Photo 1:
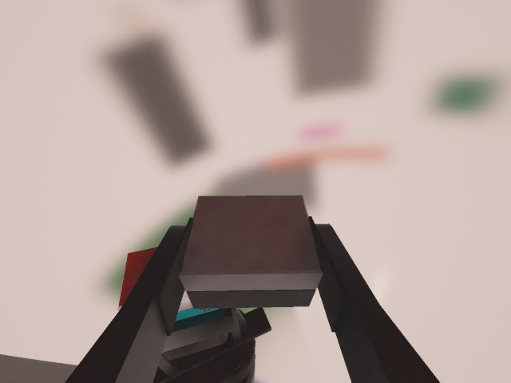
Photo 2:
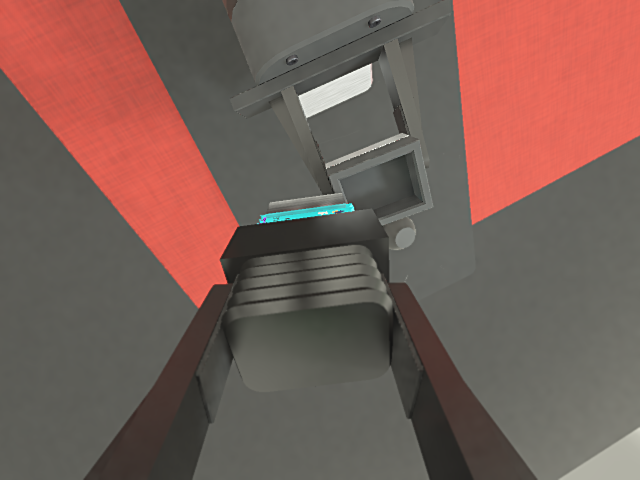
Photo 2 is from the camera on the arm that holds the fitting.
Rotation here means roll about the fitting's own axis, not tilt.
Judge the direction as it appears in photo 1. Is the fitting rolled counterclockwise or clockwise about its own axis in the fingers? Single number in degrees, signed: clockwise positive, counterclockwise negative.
8
